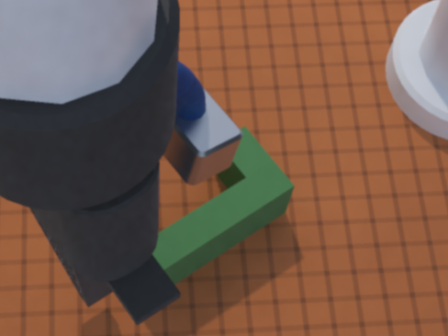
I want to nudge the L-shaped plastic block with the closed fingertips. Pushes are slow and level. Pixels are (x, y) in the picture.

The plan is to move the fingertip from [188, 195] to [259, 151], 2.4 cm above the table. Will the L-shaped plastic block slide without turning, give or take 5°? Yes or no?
No
